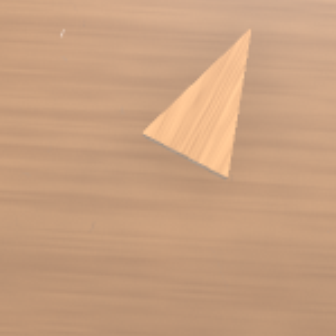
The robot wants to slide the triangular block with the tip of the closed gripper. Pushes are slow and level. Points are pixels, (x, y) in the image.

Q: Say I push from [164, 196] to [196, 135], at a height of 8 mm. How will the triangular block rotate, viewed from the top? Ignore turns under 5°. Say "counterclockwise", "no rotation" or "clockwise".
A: no rotation

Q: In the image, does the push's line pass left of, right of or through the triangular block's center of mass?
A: Through it

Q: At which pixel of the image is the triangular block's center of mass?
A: [206, 114]

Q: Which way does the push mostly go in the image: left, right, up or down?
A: up
